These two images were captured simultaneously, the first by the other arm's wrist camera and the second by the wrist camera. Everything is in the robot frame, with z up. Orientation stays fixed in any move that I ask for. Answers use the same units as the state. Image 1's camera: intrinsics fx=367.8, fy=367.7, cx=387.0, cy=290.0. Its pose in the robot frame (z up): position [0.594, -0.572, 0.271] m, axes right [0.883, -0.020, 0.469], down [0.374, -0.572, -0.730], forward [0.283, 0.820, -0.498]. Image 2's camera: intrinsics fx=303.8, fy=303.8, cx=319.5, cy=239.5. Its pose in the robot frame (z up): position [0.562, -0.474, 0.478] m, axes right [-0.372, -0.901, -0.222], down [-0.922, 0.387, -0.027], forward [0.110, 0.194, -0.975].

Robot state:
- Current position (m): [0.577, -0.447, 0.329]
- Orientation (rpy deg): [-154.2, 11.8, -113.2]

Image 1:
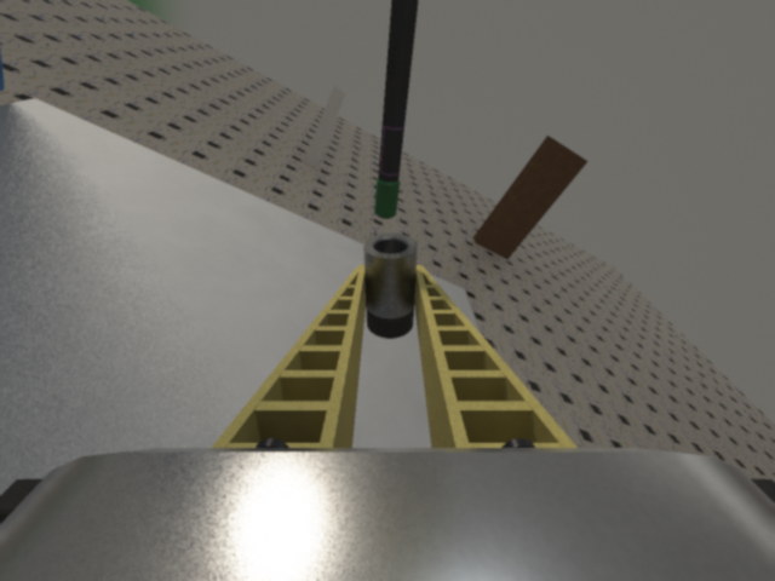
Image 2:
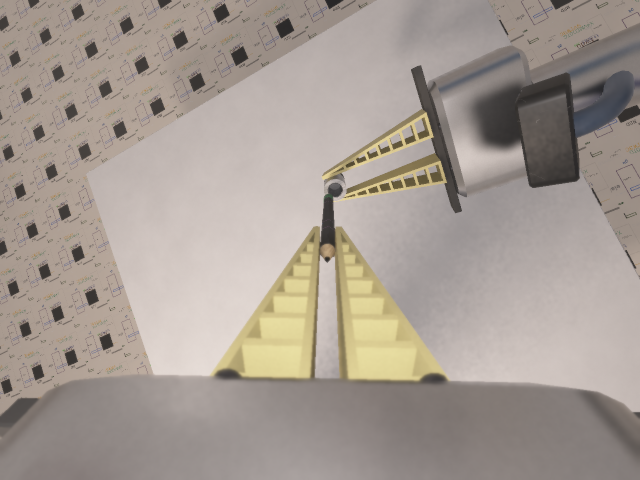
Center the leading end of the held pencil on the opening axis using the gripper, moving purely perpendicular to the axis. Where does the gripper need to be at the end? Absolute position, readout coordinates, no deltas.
[0.579, -0.454, 0.330]
